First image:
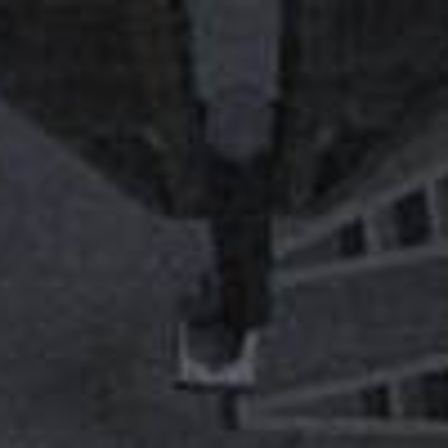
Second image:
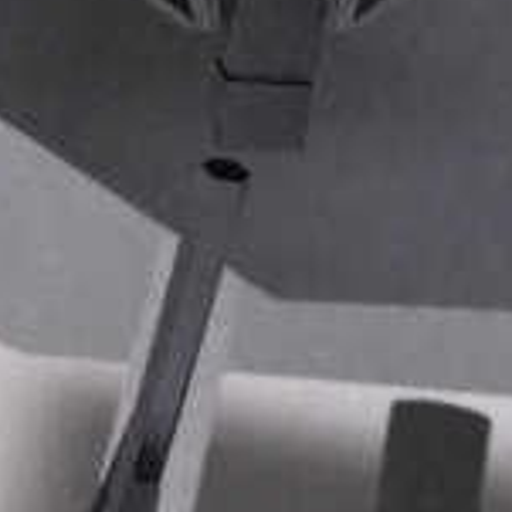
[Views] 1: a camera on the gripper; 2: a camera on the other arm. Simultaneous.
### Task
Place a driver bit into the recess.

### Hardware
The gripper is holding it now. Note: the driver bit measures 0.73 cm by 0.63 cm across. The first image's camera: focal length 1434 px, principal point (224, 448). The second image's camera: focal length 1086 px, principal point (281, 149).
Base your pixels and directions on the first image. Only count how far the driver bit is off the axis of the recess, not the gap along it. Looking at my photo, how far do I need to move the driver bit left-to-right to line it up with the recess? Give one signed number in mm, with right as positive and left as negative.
-3.8 mm

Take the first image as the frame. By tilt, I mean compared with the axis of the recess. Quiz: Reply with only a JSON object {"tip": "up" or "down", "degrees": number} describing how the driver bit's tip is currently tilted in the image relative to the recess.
{"tip": "down", "degrees": 7.5}

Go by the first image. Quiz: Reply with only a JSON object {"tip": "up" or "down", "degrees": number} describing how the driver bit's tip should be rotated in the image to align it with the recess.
{"tip": "up", "degrees": 7.5}

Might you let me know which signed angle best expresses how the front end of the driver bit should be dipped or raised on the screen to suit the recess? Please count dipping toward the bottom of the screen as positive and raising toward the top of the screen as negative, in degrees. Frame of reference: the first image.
-7.5°

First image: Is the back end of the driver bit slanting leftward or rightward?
It slants leftward.

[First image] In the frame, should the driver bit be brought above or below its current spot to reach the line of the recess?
Below

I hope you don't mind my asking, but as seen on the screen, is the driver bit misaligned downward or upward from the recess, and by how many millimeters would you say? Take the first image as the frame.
Upward, 3.9 mm
